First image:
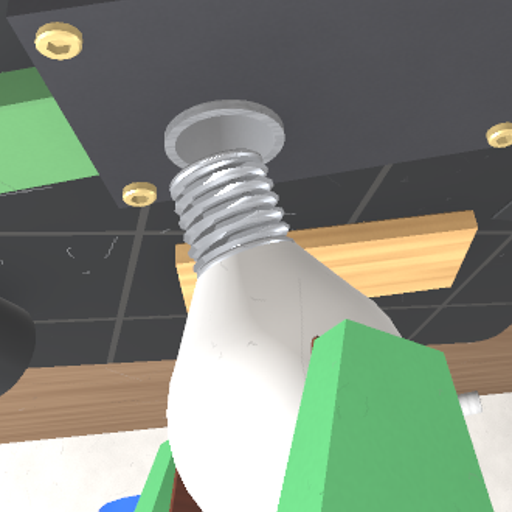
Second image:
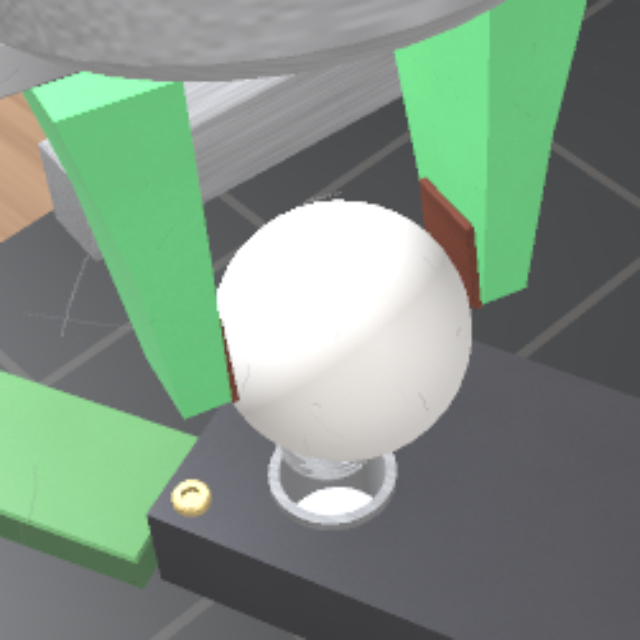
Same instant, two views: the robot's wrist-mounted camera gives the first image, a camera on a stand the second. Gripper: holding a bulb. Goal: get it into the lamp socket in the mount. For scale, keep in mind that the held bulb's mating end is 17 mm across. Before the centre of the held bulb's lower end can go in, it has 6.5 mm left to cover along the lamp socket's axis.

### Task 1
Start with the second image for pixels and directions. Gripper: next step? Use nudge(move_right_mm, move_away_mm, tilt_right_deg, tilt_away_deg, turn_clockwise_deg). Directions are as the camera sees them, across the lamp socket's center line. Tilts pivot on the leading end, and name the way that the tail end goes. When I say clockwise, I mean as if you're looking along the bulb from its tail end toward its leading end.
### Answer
nudge(0.6, -2.5, -5, 15, 0)
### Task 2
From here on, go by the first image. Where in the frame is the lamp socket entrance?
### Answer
[225, 144]
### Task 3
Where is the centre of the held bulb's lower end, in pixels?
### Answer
[215, 171]
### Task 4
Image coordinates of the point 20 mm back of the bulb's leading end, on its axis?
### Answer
[253, 282]
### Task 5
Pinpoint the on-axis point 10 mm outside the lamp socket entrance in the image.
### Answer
[229, 193]
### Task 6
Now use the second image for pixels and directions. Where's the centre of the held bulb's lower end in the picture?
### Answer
[325, 435]
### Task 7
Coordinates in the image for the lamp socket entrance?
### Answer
[332, 470]
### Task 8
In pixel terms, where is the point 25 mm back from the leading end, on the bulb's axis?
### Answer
[335, 371]
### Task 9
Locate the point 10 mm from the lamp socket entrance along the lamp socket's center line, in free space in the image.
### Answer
[329, 433]
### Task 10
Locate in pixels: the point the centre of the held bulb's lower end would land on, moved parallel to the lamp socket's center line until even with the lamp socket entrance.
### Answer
[327, 459]
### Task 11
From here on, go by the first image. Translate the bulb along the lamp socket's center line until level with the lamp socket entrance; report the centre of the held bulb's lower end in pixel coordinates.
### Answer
[213, 140]
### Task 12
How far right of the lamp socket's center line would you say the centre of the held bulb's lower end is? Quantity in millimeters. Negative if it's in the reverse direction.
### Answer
-2.0
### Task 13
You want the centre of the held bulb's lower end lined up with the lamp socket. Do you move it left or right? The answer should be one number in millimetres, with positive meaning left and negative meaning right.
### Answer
-2.0
